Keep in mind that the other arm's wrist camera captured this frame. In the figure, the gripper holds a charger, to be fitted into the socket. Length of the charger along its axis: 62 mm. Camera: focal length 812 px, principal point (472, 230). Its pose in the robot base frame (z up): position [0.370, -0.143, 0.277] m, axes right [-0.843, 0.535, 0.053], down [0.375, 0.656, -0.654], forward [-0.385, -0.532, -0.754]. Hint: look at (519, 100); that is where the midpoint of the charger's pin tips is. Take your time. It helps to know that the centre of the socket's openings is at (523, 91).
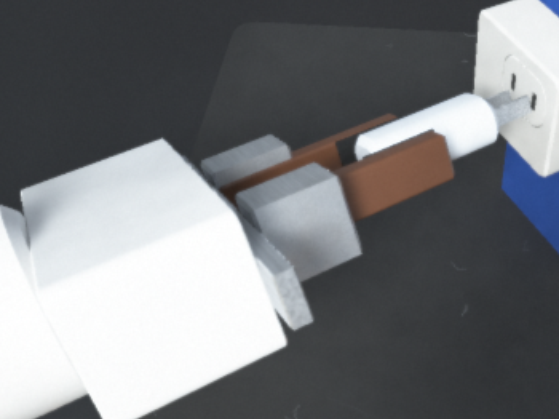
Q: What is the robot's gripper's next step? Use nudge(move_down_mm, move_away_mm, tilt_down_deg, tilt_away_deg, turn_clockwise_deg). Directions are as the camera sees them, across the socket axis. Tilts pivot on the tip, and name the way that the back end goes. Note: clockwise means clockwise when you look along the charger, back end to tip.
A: nudge(-2.5, -2.5, -1, -1, 28)
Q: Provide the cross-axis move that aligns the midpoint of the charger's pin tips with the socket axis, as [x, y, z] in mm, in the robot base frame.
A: [0.0, -0.1, 3.6]
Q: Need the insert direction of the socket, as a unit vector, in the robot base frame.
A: [-1.00, 0.00, 0.00]
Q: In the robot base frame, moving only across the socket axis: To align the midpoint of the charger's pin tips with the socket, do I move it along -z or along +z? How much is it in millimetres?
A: +z, 3.6 mm
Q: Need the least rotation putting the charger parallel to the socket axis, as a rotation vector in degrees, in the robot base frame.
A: [0, -2, -1]
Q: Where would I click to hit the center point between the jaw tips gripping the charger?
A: (422, 143)
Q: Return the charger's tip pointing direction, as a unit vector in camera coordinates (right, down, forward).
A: [0.84, -0.40, 0.37]
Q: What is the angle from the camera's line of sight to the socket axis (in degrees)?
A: 60 deg
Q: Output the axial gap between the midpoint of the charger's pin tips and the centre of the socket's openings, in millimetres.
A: 1.2 mm
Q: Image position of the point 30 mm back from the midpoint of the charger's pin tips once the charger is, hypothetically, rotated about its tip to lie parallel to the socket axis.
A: (448, 128)
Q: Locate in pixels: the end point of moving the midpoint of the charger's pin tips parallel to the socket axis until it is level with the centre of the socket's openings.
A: (522, 99)
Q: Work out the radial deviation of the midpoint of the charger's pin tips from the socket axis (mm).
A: 3.6 mm
